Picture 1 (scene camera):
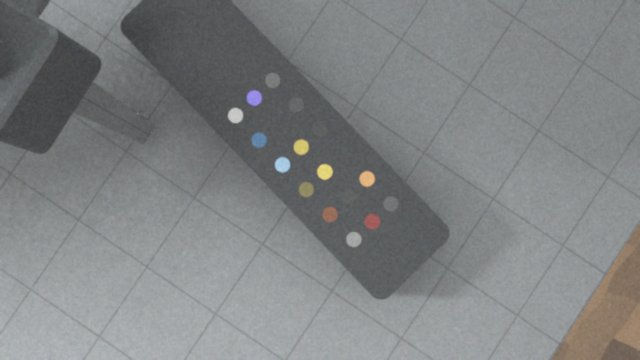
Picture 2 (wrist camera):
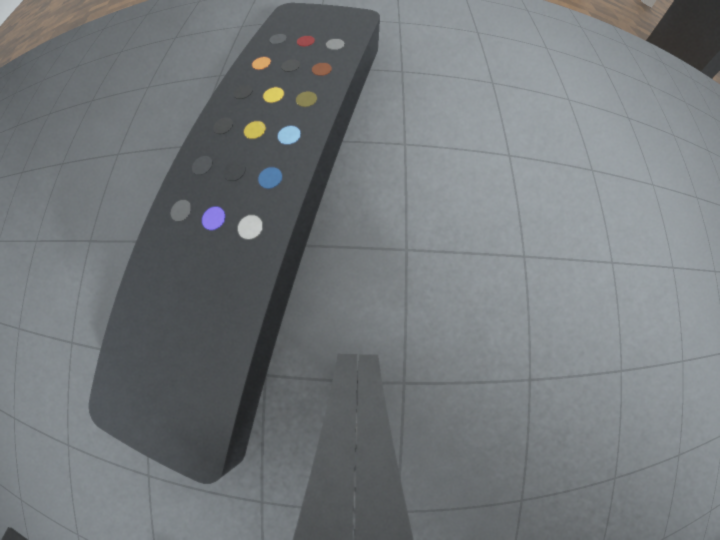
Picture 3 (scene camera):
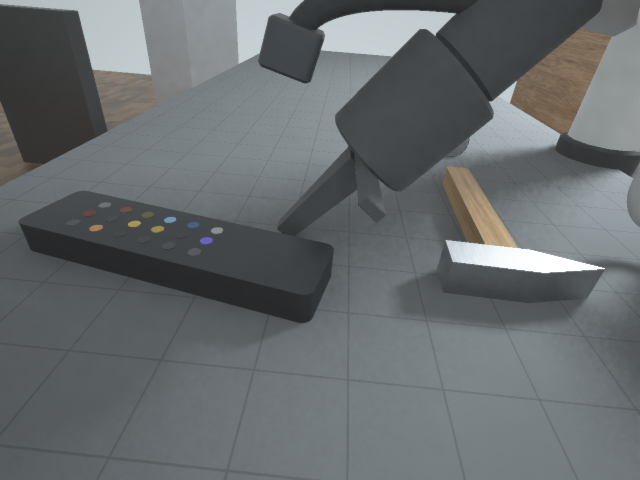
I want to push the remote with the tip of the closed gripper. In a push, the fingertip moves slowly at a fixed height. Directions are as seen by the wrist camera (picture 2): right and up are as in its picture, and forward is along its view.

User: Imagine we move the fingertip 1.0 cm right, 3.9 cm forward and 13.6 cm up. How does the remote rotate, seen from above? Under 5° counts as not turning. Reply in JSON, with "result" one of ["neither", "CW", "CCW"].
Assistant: {"result": "neither"}

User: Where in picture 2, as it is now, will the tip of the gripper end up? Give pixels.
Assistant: (380, 35)
